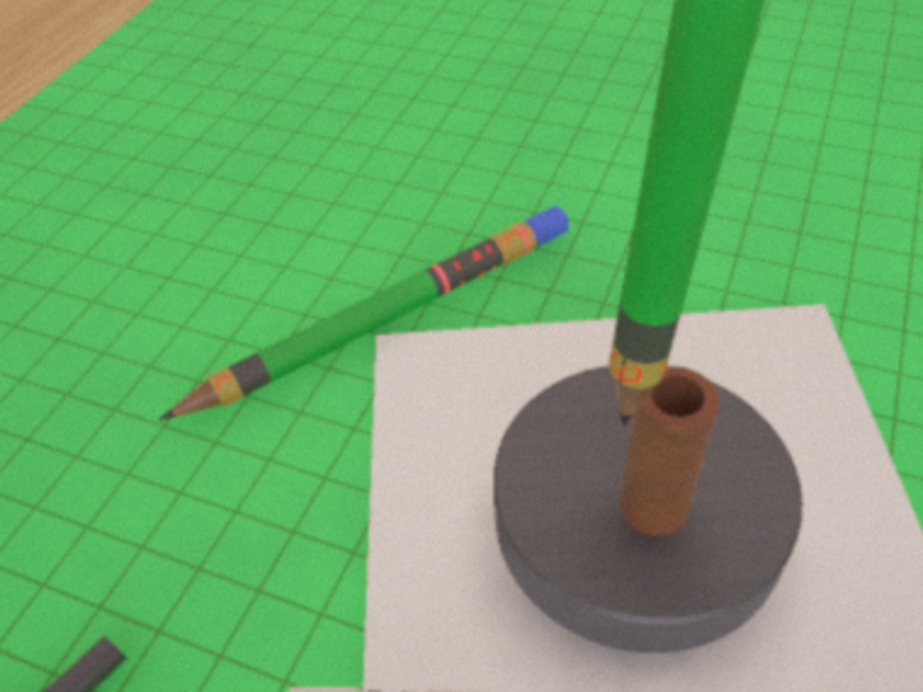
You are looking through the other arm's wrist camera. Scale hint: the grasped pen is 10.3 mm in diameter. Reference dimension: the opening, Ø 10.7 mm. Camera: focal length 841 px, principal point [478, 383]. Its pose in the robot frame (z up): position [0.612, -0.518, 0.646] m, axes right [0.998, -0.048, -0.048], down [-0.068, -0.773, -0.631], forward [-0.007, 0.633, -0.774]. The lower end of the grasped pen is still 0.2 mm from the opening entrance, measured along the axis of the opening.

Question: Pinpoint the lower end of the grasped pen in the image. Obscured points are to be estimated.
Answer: [624, 422]
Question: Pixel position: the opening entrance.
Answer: [677, 395]
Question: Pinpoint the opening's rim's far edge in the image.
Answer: [681, 375]
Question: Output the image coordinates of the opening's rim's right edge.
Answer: [705, 400]
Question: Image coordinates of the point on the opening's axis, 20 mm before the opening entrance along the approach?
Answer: [692, 327]
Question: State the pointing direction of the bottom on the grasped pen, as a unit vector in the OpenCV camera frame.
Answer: [0.01, 0.62, 0.78]
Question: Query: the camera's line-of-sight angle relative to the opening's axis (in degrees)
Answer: 39°
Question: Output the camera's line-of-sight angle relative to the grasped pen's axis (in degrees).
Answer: 37°
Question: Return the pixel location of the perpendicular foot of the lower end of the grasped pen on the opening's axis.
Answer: [677, 395]
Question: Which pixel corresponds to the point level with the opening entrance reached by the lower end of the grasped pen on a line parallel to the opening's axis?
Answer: [624, 423]
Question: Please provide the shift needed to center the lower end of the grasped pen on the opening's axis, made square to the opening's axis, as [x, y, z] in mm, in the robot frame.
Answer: [11.6, 5.8, 0.0]
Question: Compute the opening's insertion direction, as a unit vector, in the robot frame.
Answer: [0.00, 0.00, -1.00]
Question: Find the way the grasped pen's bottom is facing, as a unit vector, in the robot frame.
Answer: [-0.04, 0.02, -1.00]
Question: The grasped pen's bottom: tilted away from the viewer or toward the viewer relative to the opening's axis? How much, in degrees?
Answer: 0°
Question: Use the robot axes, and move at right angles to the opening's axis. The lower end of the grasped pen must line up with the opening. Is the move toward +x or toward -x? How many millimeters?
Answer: +x, 11.6 mm
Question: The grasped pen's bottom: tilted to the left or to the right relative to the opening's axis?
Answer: Left
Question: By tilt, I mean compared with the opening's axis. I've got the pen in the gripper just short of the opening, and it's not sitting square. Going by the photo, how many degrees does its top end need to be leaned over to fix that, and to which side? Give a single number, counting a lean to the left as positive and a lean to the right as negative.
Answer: 3°
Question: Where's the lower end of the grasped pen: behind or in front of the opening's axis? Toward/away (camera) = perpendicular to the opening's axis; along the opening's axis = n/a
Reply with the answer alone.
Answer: In front
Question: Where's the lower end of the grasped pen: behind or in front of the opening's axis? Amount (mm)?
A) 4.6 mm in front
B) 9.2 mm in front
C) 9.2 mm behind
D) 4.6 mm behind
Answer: B
